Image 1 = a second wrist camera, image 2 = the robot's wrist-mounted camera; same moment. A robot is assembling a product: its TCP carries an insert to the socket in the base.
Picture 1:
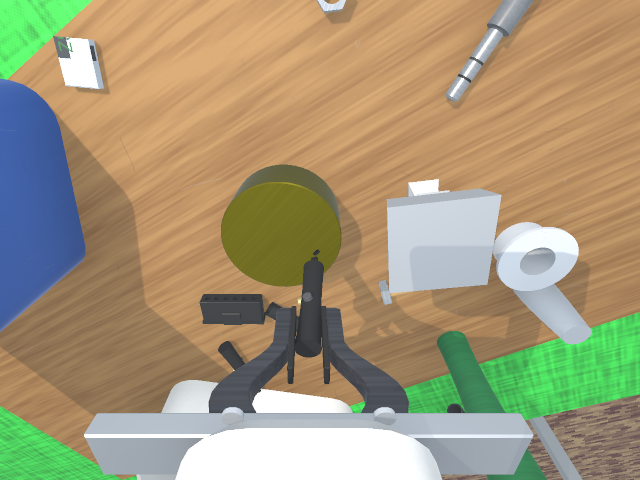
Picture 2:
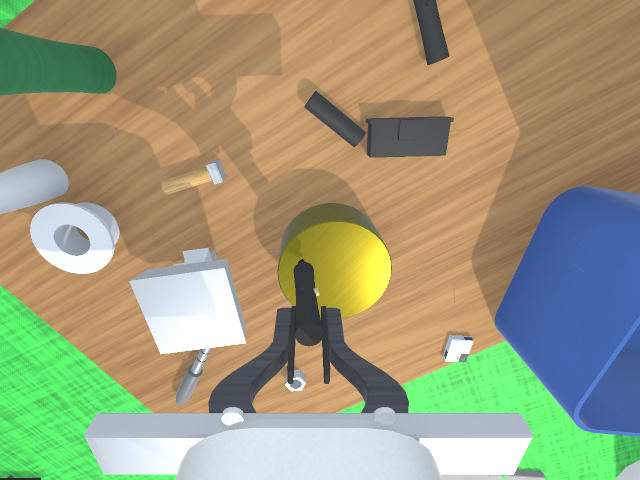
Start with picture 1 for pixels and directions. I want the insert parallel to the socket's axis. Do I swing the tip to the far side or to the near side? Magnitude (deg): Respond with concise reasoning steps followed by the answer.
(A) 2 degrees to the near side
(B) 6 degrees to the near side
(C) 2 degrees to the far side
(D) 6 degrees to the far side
If it were straight, the insert would be seen about 34° from end-on
It's seen about 36° from end-on
Its tail end leans 36 - 34 = 2° to the far side, so its tip points to the near side
=> C
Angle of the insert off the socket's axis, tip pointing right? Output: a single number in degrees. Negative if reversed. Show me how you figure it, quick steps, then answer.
Tip at x=314, y=258
50 mm back along its center line: x=308, y=341
If it were straight, that would be at x=312, y=336
The difference has a component of 4.1 px left
At about 2.8 px/mm, that's 4.1 / 2.8 = 1.5 mm
Its tail end leans asin(1.5 / 50) = 2° that way, so its tip points right
=> 2
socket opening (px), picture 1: x=316, y=252
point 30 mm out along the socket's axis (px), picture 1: x=315, y=291
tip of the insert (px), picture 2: x=303, y=263
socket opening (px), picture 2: x=301, y=262
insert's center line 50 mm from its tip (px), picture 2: x=308, y=328
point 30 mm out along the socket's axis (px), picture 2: x=301, y=297
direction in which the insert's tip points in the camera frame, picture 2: [-0.06, -0.36, 0.93]
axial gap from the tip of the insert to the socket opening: 3.4 mm
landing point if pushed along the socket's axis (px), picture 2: x=302, y=260
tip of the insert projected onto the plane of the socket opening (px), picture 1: x=314, y=254
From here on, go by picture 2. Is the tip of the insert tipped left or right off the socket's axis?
left
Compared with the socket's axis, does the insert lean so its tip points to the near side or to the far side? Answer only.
far side
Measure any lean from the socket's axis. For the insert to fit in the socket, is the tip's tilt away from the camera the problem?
Yes
